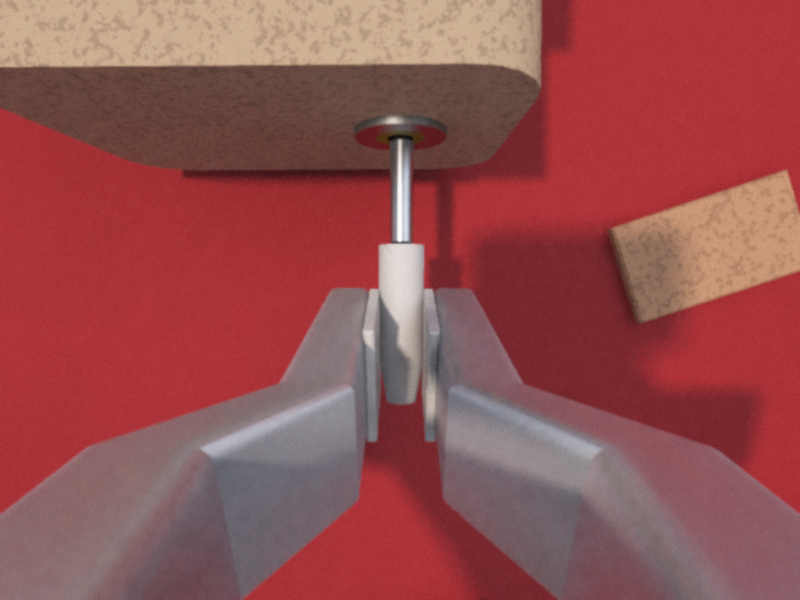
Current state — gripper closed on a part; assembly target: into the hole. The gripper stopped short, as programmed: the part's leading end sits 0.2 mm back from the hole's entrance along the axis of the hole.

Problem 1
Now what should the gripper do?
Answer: It's lined up and straight, so push it straight in.
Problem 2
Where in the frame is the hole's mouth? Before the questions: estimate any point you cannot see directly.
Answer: [400, 138]
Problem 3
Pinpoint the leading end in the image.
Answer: [401, 139]
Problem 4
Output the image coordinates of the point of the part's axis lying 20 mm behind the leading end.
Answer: [401, 257]
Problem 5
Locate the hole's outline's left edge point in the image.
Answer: [386, 138]
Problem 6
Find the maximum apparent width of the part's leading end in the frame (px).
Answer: 16
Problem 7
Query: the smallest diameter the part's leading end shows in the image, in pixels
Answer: 5
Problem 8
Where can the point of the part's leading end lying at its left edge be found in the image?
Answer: [393, 139]
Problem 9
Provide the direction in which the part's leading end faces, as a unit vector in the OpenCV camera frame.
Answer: [0.00, -1.00, -0.06]
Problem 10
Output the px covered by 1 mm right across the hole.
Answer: 5.9
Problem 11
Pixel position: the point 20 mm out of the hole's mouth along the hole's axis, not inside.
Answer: [401, 256]
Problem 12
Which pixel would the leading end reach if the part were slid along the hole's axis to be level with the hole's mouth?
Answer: [401, 138]
